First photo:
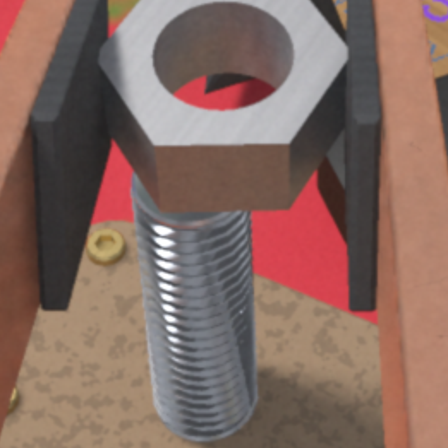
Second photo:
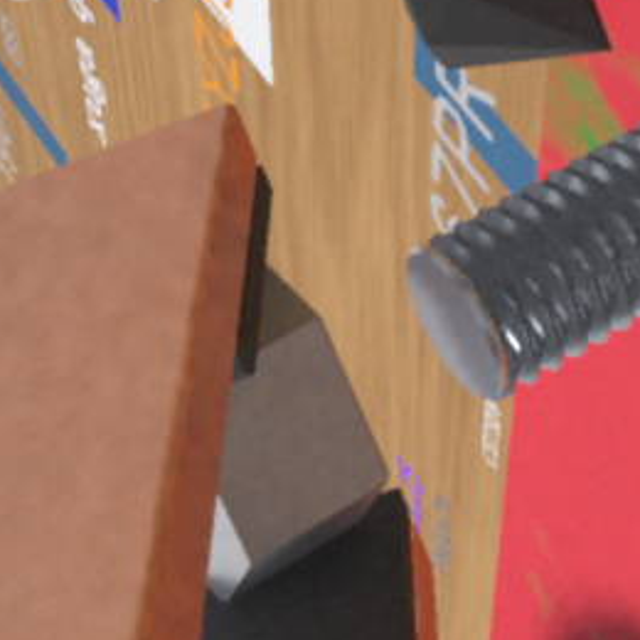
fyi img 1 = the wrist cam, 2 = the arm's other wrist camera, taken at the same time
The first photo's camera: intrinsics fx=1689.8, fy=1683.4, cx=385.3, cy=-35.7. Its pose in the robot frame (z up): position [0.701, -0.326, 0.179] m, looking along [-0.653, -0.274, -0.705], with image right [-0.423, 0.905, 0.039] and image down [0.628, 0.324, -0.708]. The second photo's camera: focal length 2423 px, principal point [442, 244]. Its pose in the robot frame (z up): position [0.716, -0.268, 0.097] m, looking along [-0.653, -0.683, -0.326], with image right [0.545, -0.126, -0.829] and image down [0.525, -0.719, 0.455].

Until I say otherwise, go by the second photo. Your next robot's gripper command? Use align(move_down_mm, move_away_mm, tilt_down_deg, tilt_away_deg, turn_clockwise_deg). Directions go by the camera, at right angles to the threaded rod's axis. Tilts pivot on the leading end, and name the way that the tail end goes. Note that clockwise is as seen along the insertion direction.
align(2.4, 4.8, -1, 3, 0)
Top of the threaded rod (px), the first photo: [190, 176]
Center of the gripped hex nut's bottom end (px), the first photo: [226, 125]
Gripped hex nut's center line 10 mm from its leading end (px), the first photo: [223, 56]
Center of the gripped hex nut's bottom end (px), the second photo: [292, 372]
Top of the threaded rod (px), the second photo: [451, 327]
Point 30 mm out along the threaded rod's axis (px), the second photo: [50, 552]
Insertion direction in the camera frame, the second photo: [0.83, -0.46, 0.33]
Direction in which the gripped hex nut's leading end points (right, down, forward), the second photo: [0.81, -0.46, 0.37]
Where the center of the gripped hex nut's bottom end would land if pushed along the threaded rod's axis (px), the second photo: [453, 283]
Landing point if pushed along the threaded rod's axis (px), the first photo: [230, 206]
